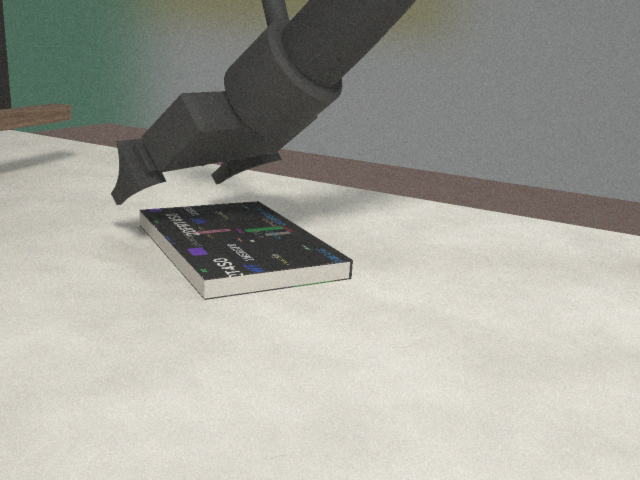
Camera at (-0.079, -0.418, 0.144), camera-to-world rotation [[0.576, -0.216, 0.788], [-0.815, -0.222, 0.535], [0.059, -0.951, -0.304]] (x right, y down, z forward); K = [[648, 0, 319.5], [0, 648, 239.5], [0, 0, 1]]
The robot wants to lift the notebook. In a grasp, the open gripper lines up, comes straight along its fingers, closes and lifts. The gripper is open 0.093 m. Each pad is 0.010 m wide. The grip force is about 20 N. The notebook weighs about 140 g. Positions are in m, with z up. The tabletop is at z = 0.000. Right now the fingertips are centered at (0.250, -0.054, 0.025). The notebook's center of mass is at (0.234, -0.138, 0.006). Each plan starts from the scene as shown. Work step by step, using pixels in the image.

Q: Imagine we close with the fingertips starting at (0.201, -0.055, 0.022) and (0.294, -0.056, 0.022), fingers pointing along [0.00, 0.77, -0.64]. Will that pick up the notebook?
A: Open fingertips: (116, 203) and (211, 183)
Their height above the table: 0.022 m
Way in: clear.
Between the pads: nothing. They close 0.008 m to the side of it.
Answer: No.

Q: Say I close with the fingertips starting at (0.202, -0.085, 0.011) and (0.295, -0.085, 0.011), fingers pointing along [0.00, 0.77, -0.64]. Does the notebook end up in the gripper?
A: Open fingertips: (146, 227) and (239, 204)
Their height above the table: 0.011 m
Way in: a finger hits the notebook at (247, 204).
Answer: No.

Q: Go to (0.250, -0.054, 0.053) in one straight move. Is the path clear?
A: Path of the gripper's tip: (169, 188) to (169, 151)
Height above the table: 0.025 m to 0.053 m
Nothing is in the way.
Answer: Yes

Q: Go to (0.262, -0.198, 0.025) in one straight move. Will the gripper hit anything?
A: Path of the gripper's tip: (169, 188) to (335, 225)
Height above the table: 0.025 m to 0.025 m
Nothing is in the way.
Answer: No
